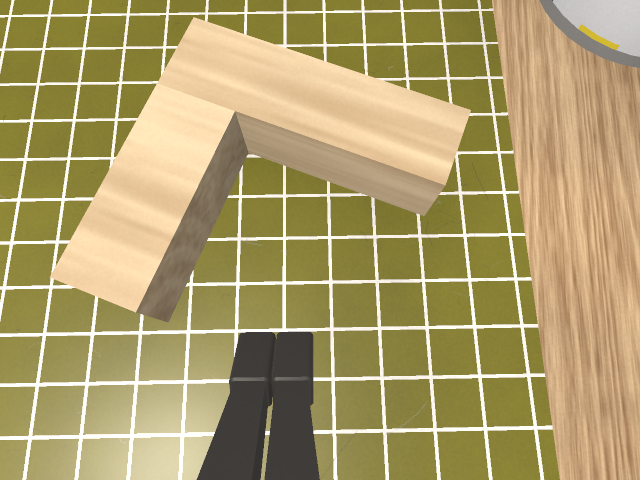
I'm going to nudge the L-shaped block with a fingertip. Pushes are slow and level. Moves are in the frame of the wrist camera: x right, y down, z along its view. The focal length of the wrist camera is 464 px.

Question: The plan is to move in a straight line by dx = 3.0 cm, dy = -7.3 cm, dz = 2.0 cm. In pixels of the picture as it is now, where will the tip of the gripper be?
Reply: [388, 72]

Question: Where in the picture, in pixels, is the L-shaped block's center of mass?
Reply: [253, 154]

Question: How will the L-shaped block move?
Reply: It slides, and turns counterclockwise by about 35° (seen from above).

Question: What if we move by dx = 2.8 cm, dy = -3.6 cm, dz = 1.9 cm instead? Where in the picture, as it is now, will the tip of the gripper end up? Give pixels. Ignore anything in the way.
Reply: [381, 200]

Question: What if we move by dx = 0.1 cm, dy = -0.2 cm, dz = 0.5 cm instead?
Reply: [280, 332]
